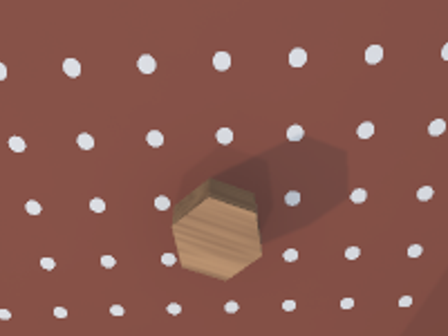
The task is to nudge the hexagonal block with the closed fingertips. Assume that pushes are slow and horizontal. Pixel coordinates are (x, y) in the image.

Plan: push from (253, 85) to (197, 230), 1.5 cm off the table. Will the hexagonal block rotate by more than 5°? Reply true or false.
true
